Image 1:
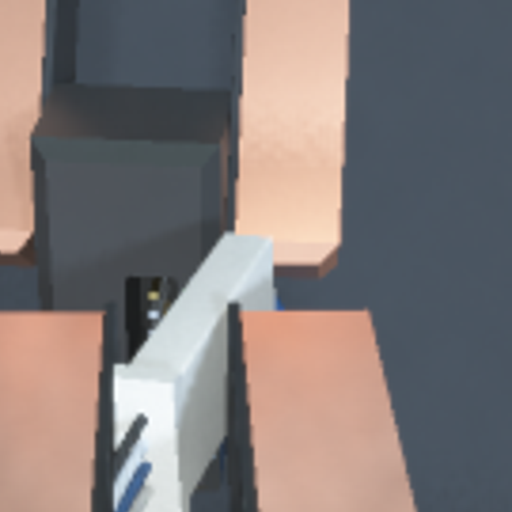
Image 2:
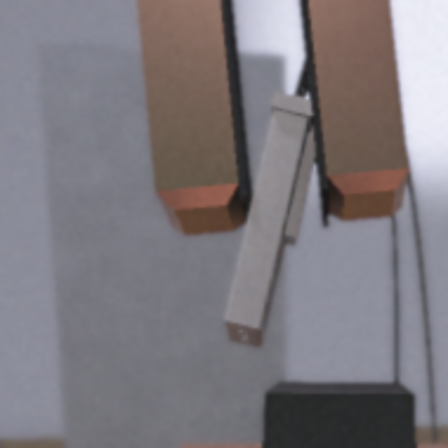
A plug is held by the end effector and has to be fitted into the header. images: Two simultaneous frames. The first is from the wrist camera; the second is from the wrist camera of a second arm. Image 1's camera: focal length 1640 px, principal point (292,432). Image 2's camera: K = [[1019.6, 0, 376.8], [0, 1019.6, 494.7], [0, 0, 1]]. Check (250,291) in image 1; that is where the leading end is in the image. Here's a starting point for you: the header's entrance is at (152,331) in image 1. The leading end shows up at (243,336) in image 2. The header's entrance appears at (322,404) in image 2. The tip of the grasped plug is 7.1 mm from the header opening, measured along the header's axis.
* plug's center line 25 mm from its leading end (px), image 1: (161,429)
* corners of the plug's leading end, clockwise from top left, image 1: (223,231), (273,235), (277,348), (229,344)
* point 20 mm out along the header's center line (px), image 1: (125,441)
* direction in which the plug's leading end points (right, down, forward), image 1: [0.25, -0.49, 0.83]
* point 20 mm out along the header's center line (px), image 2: (323,255)
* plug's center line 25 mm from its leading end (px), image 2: (287,145)
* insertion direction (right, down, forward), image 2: [0.00, 1.00, -0.07]
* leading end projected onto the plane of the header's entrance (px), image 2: (243,393)
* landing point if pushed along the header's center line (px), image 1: (255,257)
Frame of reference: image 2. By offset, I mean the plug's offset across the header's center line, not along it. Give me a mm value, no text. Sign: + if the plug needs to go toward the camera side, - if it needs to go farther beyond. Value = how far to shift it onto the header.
-7.6
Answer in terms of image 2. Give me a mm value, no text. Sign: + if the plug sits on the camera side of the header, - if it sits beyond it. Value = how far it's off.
7.6
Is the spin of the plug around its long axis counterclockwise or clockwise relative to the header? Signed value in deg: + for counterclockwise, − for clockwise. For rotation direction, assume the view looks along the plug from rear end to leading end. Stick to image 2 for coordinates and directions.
3
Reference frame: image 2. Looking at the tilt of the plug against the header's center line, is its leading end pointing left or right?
left
